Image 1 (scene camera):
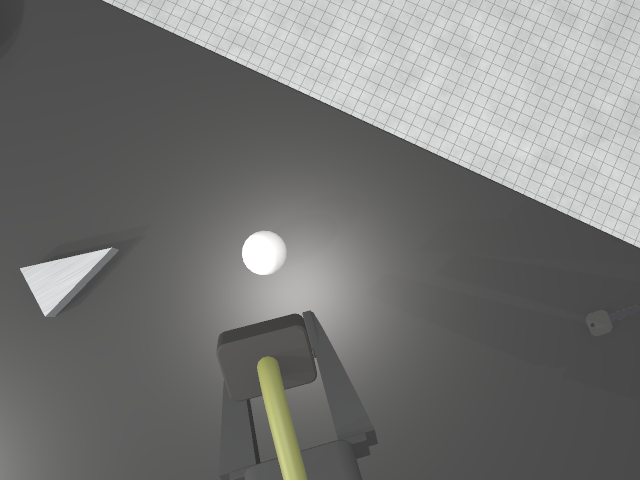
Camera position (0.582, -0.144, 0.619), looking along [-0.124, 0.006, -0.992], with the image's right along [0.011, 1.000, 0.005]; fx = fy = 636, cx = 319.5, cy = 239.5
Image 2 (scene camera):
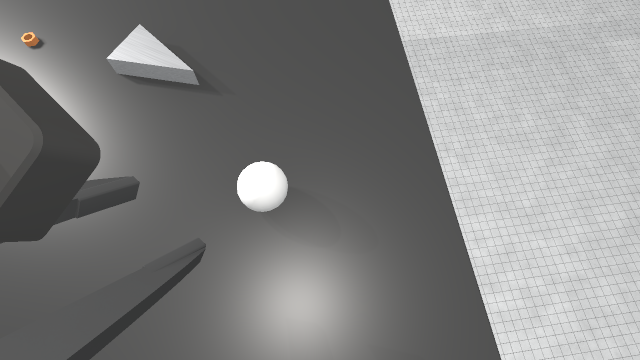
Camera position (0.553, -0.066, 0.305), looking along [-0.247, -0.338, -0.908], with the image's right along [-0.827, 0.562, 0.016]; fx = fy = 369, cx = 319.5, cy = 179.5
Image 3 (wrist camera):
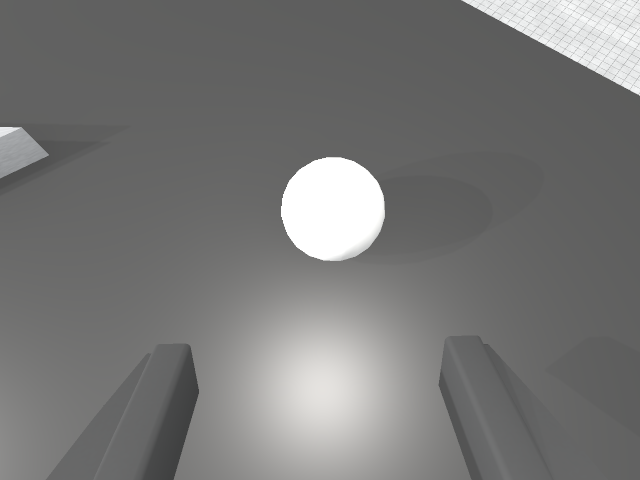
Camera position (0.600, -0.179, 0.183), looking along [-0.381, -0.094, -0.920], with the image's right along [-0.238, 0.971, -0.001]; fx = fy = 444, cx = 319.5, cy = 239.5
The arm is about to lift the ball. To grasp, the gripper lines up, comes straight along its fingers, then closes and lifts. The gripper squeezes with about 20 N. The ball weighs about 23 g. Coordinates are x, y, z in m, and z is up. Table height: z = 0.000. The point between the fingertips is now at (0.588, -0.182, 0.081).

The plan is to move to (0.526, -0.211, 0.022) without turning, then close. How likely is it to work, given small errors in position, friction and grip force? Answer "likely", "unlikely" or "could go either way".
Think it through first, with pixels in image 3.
Open fingertips: (217, 217) and (353, 213)
Their height above the table: 0.022 m
Way in: a finger hits the ball at (359, 228).
Answer: unlikely
